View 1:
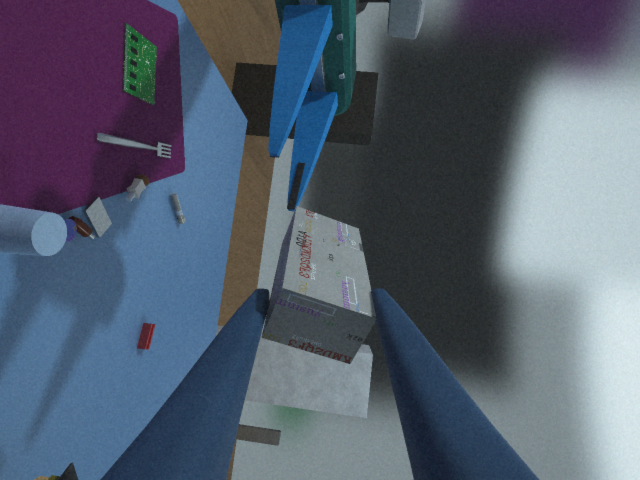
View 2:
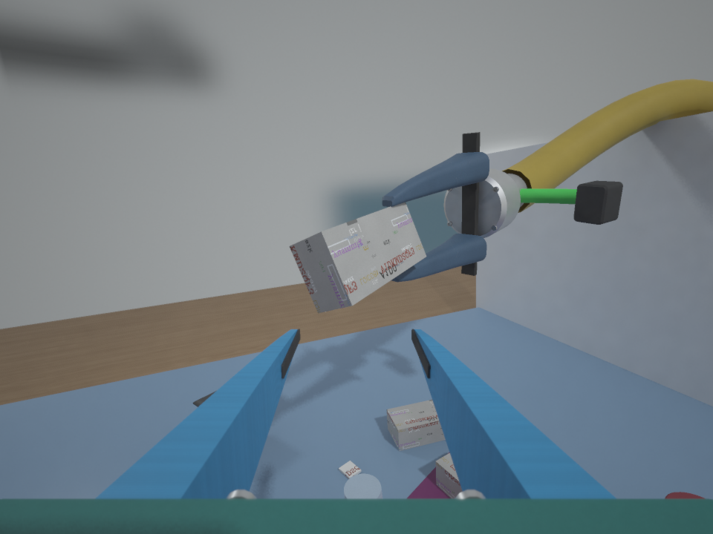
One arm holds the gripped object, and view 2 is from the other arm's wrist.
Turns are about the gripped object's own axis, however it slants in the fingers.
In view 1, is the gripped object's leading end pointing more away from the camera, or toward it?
Away
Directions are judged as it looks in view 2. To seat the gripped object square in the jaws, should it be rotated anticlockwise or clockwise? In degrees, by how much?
Clockwise, 21°
